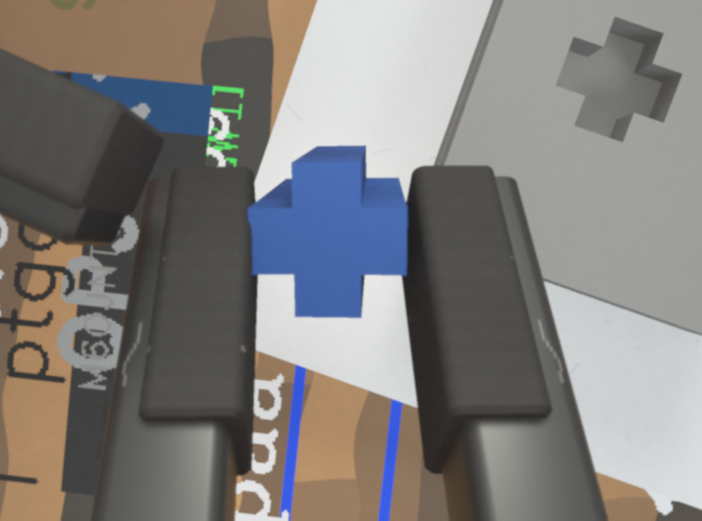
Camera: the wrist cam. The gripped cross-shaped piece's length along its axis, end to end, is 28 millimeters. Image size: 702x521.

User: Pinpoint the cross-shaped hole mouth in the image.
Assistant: (618, 79)
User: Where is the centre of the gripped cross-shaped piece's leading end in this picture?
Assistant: (342, 202)
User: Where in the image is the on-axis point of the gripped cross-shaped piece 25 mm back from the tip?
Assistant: (329, 236)
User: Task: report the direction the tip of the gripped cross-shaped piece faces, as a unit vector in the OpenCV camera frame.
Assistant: [0.11, -0.22, 0.97]
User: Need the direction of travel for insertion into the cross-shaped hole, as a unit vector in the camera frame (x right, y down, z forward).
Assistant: [0.04, -0.05, 1.00]
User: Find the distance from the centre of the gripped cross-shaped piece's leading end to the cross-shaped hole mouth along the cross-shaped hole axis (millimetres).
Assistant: 3.6 mm
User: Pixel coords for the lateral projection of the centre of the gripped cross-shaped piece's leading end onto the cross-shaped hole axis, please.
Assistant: (630, 73)
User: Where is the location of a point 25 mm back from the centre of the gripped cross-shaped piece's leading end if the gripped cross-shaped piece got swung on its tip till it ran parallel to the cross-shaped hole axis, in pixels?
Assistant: (346, 193)
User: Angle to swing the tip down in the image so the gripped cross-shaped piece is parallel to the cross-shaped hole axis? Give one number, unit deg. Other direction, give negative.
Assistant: +9.8
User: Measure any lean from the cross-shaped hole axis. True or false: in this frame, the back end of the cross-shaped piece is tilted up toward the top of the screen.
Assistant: False
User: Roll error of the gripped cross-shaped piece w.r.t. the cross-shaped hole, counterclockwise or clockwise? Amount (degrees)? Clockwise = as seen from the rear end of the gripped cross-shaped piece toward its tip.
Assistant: counterclockwise, 19.9°
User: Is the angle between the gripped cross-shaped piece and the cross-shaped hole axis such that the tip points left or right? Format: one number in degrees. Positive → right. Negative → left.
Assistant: +4.0
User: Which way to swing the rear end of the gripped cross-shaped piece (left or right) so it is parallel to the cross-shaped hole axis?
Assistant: right
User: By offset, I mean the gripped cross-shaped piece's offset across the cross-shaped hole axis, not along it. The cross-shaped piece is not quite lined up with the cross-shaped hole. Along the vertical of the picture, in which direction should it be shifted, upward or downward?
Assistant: Upward
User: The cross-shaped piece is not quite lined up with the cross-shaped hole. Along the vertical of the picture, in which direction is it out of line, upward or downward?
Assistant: Downward
